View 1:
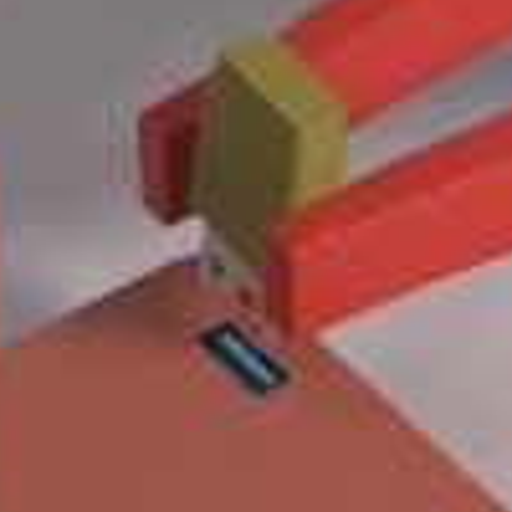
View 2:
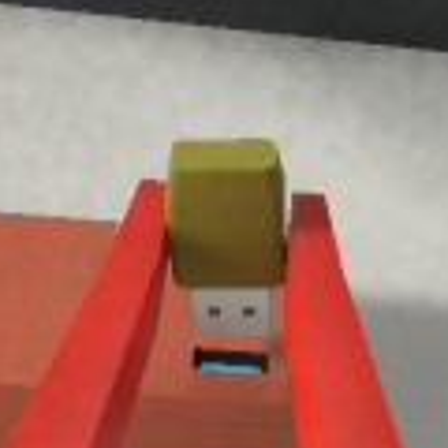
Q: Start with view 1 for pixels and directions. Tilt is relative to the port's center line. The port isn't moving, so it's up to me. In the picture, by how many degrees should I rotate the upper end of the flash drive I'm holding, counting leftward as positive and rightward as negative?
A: 8°
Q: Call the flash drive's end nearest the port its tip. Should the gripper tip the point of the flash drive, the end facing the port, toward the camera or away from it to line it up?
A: Toward the camera
